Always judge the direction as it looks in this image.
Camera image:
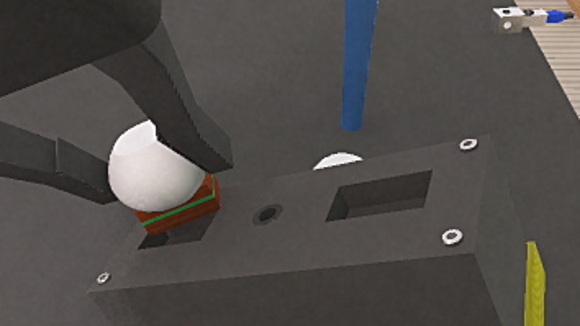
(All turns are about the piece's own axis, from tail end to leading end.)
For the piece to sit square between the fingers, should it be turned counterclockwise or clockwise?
Clockwise
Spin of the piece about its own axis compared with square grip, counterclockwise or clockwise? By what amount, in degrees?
11.6° counterclockwise
